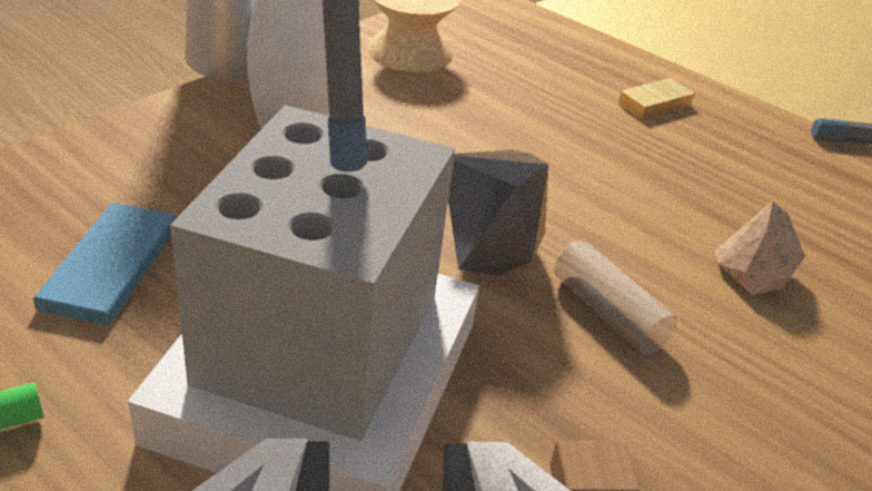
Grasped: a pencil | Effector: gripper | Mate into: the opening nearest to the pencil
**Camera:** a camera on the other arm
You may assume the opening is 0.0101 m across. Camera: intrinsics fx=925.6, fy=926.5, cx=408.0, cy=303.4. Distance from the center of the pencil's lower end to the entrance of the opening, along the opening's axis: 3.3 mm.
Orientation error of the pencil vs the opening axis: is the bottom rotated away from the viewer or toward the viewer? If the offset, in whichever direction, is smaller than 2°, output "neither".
Toward
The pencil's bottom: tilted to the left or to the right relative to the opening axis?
Right
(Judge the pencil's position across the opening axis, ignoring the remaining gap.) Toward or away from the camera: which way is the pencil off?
Away from the camera
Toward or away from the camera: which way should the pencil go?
Toward the camera
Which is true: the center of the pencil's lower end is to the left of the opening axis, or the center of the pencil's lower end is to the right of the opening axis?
Right
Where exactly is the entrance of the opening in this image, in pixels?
(341,185)
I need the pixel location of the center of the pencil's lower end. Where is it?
(349,166)
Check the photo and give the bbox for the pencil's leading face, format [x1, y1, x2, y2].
[334, 160, 363, 172]
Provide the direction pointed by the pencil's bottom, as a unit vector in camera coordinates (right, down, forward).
[0.02, 0.86, 0.51]
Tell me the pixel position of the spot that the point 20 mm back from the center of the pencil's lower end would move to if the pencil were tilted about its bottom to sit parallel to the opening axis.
(352,96)
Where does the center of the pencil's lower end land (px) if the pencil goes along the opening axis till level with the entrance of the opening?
(348,177)
